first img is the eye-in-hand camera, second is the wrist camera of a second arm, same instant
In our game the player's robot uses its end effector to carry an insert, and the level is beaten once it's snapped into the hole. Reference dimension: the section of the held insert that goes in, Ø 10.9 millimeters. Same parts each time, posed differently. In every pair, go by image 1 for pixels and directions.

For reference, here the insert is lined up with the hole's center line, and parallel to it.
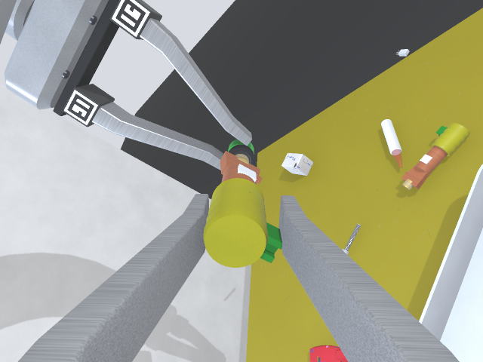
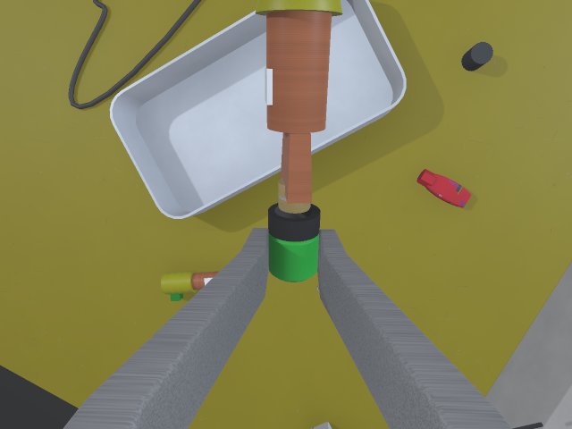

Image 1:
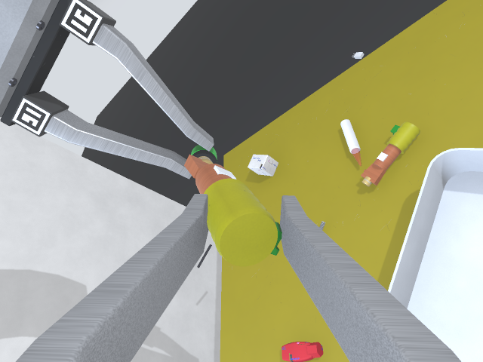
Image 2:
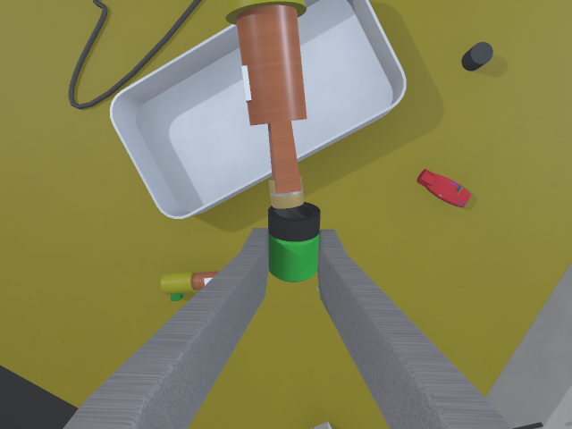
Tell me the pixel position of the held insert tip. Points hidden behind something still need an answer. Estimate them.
(202, 164)
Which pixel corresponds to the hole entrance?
(203, 166)
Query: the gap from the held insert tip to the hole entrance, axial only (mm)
2.7
